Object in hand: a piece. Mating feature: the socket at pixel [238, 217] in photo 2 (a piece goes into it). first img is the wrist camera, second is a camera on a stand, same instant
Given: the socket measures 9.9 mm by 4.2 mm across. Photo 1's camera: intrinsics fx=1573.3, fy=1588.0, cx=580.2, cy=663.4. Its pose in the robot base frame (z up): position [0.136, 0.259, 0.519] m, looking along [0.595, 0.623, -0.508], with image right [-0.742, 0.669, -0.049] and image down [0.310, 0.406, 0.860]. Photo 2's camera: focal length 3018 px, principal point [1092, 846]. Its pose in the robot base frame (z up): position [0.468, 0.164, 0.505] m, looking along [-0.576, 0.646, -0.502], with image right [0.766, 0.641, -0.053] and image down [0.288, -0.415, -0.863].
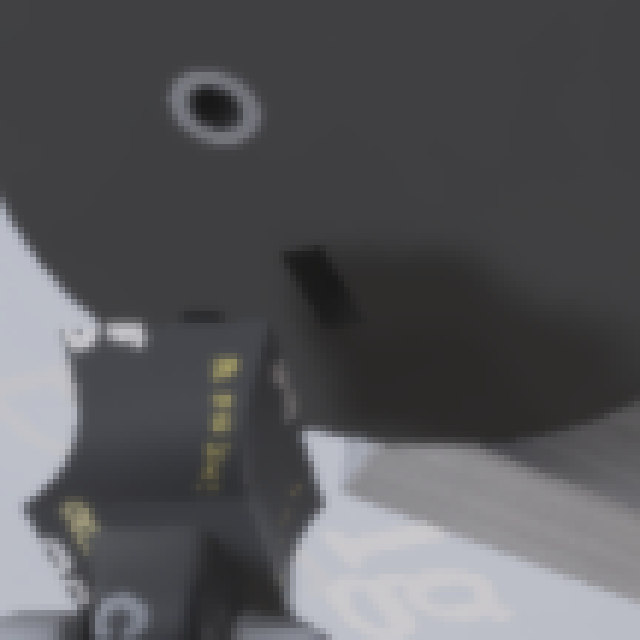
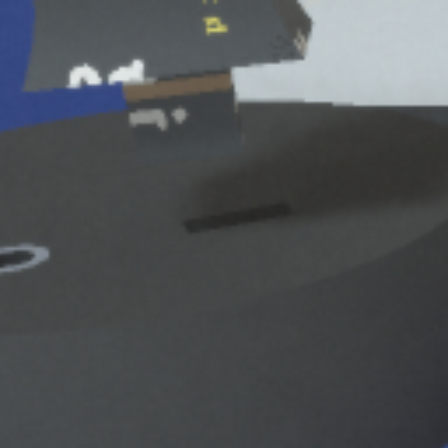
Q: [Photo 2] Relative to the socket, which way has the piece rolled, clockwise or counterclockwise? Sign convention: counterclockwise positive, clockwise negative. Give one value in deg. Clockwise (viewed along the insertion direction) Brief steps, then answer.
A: Across its tip, its midline runs from [144, 160] to [242, 148]
Matched to the socket, that would run from [144, 163] to [241, 146]
So it's rolled about 14° clockwise
Final answer: -14

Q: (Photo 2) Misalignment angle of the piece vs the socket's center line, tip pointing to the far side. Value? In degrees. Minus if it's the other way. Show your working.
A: If it were straight, the piece would be seen about 74° from end-on
It's seen about 78° from end-on
Its back end leans 78 - 74 = 4° to the far side, so its tip points to the near side
Final answer: -4

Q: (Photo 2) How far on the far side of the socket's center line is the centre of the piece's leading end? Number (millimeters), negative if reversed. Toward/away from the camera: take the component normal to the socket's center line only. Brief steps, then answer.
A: Photo 2: tip at [193, 154], socket at [238, 217]
Photo 1: tip at [214, 346], socket at [323, 288]
Let g be the gap along the axis, d the offset away from photo 2's camera, and s the offset to the right in photo 2
s ≈ -2.8 mm
In photo 2 it looks 5.9 mm out along the axis: 0.96 g + 0.29 d = 5.9
In photo 1 it looks -8.4 mm across the axis (right is positive): 0.91 d + 0.41 s = -8.4
Solving: g = 8.6 mm, d = -8.0 mm
Final answer: -8.0
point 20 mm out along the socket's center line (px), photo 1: [292, 465]
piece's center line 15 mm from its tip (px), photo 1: [193, 483]
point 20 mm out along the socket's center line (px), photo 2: [195, 1]
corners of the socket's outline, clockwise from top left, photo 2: [181, 221], [287, 202], [296, 214], [189, 233]
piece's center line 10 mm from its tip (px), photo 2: [169, 41]
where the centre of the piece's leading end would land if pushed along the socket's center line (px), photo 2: [212, 248]
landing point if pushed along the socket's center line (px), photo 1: [230, 273]
